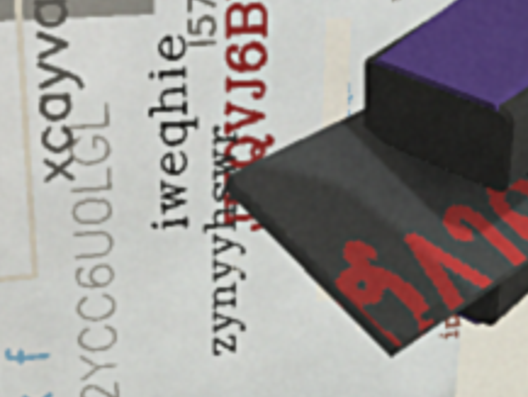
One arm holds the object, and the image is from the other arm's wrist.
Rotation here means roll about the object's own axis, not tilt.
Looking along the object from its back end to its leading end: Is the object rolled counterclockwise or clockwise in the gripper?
Counterclockwise
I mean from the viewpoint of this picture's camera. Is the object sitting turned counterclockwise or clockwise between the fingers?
Clockwise
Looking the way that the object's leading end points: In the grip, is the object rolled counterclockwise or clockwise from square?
Counterclockwise
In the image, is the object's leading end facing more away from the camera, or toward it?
Toward
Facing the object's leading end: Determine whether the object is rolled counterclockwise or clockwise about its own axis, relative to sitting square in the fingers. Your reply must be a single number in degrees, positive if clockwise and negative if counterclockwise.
22
